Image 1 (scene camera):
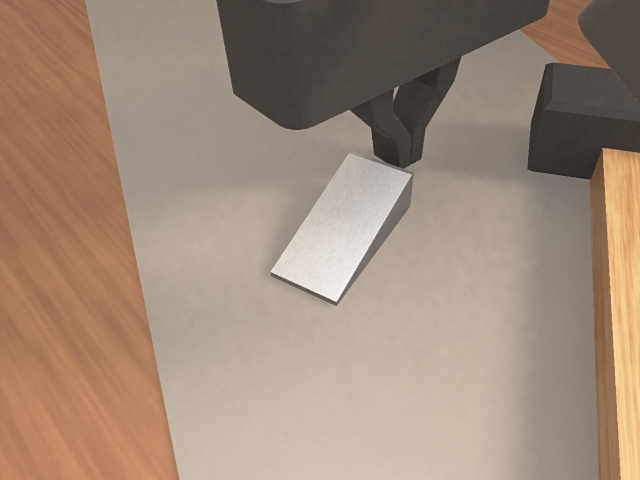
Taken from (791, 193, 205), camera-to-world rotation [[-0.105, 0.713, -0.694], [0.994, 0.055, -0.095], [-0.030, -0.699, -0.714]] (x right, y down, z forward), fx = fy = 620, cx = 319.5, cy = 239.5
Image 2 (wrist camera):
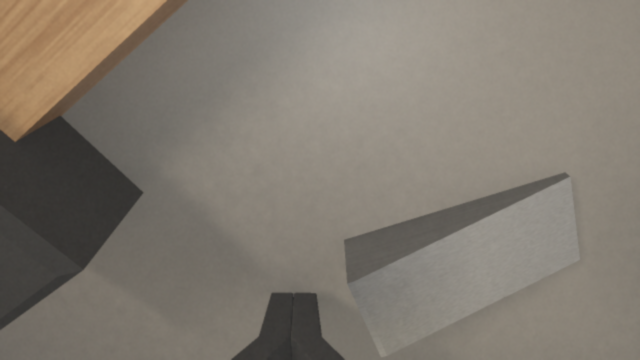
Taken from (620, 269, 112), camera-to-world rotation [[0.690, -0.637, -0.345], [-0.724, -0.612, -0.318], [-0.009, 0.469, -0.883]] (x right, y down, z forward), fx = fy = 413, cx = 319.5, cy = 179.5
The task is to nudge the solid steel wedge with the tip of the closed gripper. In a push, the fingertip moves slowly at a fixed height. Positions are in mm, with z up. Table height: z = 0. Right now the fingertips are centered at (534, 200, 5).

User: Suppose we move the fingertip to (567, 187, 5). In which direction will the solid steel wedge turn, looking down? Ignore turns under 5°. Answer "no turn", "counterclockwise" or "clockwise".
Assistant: no turn
